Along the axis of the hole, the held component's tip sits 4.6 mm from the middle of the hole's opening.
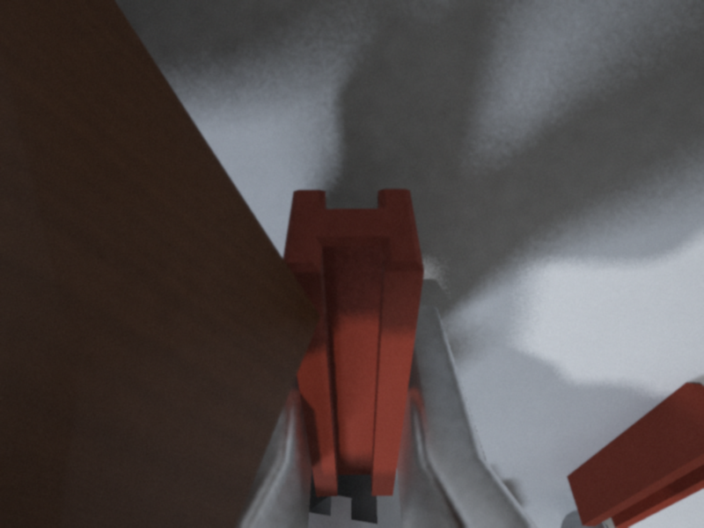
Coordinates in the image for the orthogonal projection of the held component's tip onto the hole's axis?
[354, 464]
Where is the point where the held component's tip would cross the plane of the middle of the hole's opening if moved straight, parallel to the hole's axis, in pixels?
[341, 469]
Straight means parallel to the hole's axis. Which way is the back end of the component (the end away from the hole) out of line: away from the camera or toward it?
Toward it
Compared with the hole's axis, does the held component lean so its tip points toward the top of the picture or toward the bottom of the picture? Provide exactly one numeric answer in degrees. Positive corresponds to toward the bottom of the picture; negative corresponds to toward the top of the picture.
+19
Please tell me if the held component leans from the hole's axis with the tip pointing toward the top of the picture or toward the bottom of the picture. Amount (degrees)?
19° down
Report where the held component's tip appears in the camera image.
[354, 459]
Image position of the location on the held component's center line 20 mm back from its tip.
[353, 393]
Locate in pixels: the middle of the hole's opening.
[342, 474]
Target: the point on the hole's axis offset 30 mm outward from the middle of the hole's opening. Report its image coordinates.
[449, 394]
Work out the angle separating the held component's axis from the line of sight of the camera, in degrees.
24
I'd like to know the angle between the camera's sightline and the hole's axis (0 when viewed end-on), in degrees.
33
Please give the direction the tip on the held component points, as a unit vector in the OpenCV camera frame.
[0.01, 0.73, 0.68]
